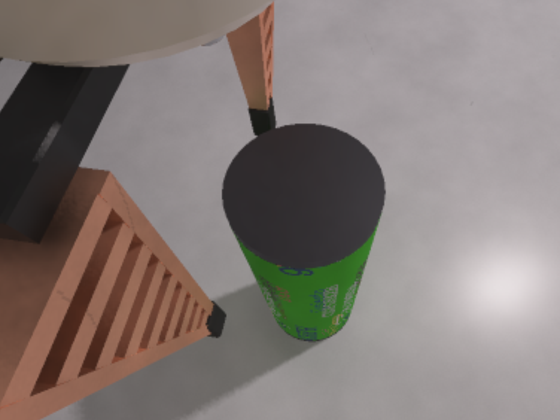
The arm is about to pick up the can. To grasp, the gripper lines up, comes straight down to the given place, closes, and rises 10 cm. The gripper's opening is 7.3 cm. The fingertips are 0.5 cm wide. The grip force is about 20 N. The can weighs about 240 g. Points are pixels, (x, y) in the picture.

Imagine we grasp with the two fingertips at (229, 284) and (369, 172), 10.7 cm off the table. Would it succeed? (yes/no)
yes
